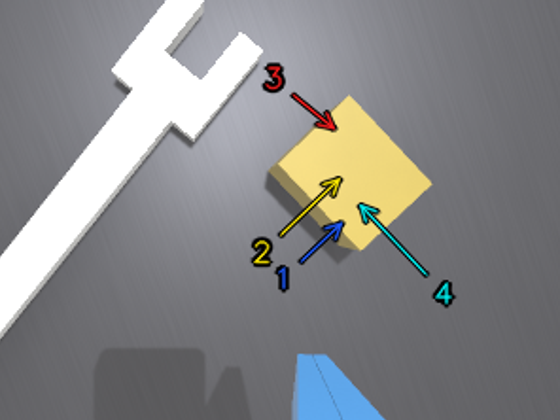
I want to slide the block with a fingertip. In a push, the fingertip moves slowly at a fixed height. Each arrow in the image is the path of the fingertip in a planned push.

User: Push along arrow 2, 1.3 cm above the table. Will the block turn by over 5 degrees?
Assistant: No.
